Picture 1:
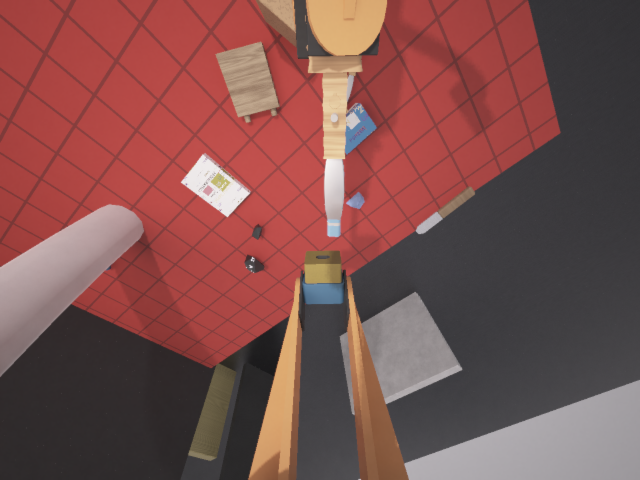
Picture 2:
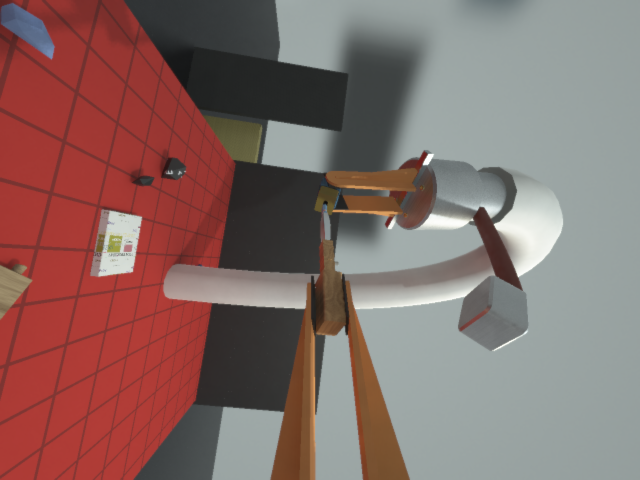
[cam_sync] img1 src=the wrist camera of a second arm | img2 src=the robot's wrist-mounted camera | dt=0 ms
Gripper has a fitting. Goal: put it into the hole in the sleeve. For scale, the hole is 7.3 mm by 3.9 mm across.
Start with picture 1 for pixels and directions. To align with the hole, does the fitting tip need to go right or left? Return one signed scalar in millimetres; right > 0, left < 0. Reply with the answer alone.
-6
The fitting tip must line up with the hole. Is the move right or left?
Left
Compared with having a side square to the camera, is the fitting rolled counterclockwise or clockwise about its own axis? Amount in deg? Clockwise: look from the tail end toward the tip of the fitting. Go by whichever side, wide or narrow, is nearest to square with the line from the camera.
Unclear from this view: somewhere between 16° clockwise and 21° counterclockwise. I'd look again from closer, or from another side.
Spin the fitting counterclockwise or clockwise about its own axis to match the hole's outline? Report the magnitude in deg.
Hard to tell from this view: somewhere between 7° clockwise and 24° counterclockwise. A closer look or another angle would help.
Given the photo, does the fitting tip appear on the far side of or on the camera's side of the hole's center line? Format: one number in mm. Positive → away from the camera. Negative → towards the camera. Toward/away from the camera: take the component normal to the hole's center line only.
0
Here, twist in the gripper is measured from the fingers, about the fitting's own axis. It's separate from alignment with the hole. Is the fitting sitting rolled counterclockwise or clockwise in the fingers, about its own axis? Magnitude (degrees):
Can't tell exactly from this view: probably between 26° clockwise and 5° counterclockwise. I'd look again from closer, or from another side.
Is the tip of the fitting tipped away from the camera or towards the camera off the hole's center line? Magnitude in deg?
Away, 13°
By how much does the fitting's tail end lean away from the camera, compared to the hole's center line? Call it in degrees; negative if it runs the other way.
-13
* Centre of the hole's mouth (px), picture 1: (322, 257)
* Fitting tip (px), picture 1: (333, 234)
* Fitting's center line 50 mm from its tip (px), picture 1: (334, 130)
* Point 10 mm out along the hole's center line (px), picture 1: (322, 239)
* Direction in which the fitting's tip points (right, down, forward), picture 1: [0.02, 0.81, 0.58]
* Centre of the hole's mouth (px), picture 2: (325, 204)
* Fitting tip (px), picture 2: (324, 207)
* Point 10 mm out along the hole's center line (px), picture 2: (322, 211)
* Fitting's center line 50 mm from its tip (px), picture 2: (326, 255)
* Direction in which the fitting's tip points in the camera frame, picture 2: [-0.02, -0.72, 0.70]
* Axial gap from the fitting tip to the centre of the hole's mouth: 13 mm
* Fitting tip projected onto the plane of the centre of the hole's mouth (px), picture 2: (326, 198)
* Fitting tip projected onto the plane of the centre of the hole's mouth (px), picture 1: (333, 257)
